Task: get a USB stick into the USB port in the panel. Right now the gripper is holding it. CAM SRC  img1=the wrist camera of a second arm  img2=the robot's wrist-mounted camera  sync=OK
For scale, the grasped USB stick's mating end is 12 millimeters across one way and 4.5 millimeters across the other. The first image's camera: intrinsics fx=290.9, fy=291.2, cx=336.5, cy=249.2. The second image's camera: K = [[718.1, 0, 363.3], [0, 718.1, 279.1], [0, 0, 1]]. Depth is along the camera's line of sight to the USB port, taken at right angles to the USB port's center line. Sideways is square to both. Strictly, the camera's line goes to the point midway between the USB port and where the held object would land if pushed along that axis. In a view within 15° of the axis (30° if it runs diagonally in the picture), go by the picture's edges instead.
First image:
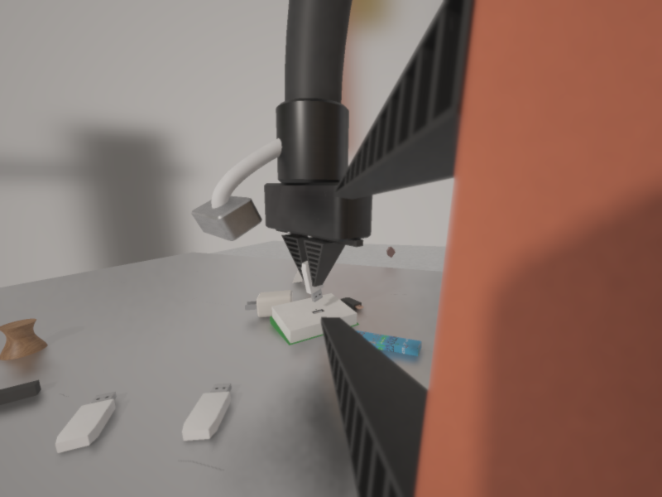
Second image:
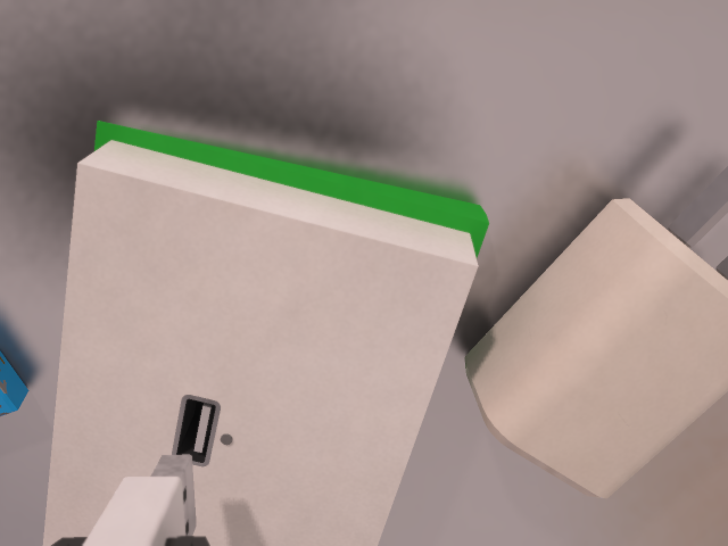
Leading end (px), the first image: (317, 299)
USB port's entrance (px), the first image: (318, 311)
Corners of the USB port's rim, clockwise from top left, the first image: (312, 311), (322, 309), (324, 311), (313, 313)
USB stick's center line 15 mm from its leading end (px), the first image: (315, 287)
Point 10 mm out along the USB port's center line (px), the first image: (318, 303)
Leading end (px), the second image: (179, 490)
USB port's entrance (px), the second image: (195, 431)
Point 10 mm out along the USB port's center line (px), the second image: (179, 471)
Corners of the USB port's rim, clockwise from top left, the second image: (186, 398), (216, 405), (204, 463), (175, 456)
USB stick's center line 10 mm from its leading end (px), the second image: (162, 529)
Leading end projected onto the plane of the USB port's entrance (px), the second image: (202, 432)
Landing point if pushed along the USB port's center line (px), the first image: (317, 311)
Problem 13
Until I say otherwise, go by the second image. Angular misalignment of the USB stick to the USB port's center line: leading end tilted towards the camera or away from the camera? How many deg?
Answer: Away, 11°
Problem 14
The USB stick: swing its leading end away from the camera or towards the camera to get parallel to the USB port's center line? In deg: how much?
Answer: Towards, 11°
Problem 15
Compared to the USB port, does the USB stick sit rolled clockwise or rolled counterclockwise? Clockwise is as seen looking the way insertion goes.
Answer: Counterclockwise
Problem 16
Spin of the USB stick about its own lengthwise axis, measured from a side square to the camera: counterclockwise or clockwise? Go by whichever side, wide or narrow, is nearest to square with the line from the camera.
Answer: Counterclockwise
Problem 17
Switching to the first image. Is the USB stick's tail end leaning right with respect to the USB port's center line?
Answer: No
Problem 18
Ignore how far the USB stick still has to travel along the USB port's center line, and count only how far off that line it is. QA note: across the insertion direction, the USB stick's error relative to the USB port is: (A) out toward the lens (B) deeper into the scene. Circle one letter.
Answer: B
